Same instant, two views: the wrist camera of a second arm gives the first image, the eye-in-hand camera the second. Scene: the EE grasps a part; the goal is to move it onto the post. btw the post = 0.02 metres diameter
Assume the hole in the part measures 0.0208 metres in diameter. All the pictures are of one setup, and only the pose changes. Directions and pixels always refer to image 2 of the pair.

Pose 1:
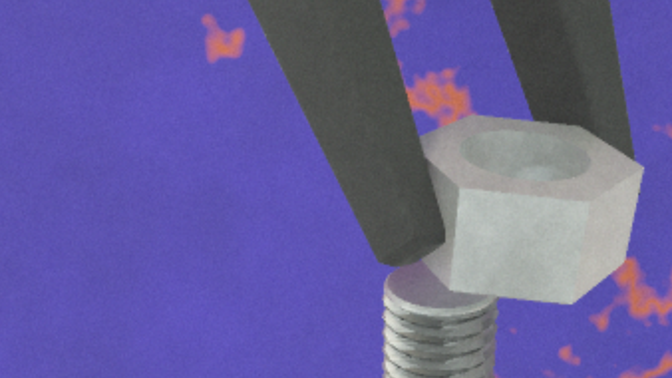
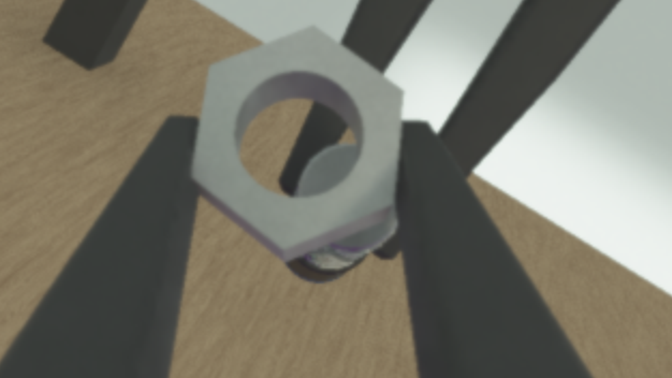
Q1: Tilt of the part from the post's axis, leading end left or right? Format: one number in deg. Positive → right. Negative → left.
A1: 2
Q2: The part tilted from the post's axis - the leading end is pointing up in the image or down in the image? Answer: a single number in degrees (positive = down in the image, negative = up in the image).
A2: 3
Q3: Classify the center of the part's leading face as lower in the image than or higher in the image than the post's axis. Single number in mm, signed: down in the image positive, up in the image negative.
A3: -6.2
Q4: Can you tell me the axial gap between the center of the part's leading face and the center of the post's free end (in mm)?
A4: 6.0 mm

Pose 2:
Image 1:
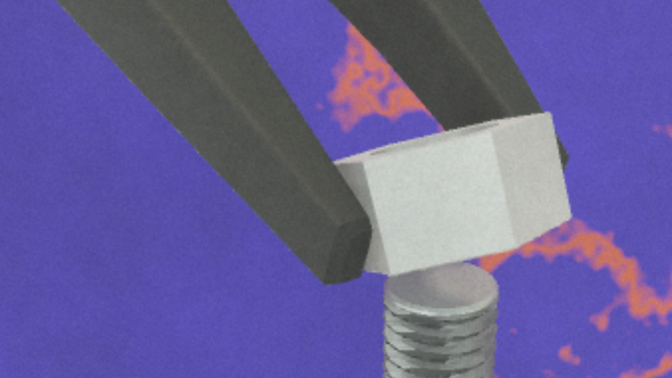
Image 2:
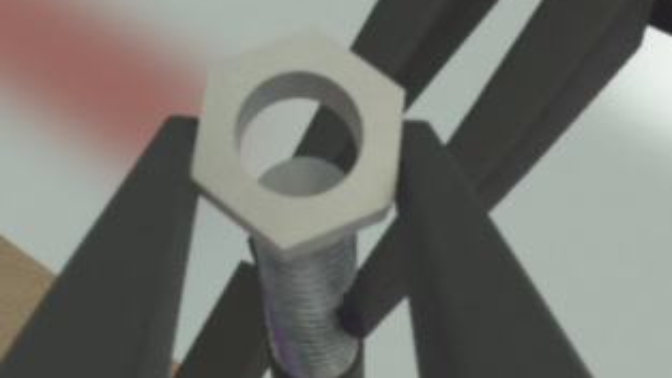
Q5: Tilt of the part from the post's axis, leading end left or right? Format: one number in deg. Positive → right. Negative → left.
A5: -1
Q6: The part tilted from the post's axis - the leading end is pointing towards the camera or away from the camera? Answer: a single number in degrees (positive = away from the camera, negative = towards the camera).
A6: 21
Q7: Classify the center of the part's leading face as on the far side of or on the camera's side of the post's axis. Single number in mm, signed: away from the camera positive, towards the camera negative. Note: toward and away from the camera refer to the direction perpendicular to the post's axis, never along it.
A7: 3.9
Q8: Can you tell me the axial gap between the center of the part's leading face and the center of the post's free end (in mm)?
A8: 8.6 mm
